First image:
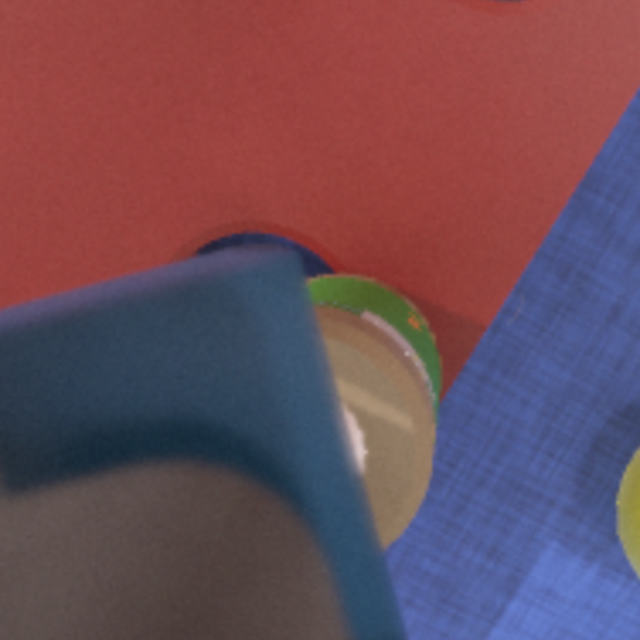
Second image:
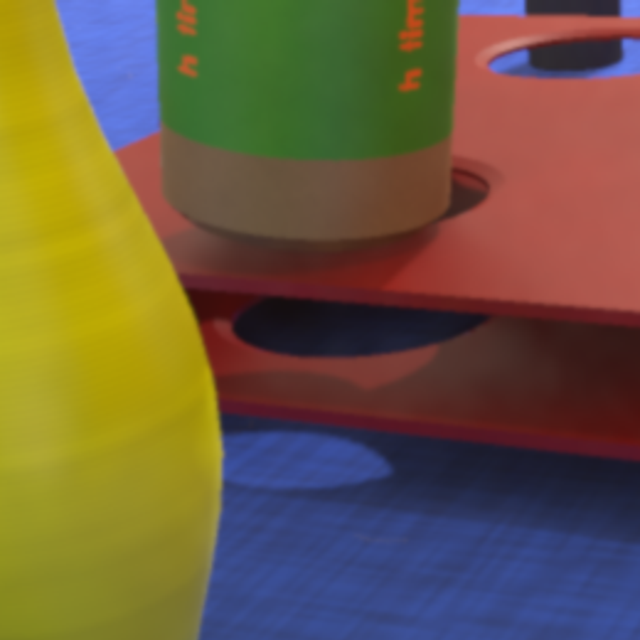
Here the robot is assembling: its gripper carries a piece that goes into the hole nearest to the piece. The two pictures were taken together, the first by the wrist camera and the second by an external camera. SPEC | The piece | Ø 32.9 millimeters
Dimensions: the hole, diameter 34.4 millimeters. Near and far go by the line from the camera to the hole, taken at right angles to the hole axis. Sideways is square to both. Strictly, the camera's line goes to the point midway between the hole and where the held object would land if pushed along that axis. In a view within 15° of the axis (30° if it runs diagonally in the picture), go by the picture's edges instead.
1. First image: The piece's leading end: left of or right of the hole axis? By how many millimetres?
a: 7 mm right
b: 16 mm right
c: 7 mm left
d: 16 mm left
b
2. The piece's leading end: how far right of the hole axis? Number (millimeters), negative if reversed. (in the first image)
+16
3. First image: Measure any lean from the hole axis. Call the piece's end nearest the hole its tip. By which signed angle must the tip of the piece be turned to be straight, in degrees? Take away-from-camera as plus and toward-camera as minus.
-8°
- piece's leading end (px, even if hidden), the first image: [344, 370]
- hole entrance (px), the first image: [257, 333]
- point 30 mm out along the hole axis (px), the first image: [221, 382]
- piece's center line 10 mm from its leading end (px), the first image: [339, 378]
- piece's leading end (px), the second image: [306, 208]
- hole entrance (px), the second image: [351, 192]
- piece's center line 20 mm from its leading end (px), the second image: [308, 33]
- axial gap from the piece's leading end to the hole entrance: 3 mm
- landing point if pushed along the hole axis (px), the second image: [309, 231]
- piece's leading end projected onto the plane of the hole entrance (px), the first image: [346, 366]
